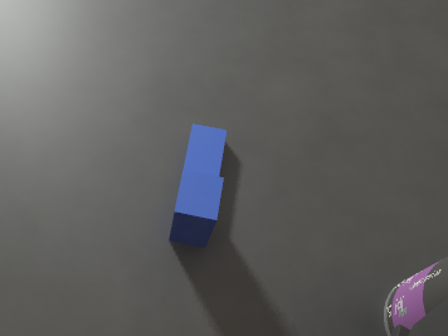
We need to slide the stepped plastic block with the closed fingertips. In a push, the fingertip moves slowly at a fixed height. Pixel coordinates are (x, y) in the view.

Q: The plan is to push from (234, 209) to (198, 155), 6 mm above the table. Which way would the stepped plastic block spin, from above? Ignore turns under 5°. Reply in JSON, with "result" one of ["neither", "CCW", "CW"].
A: {"result": "CCW"}
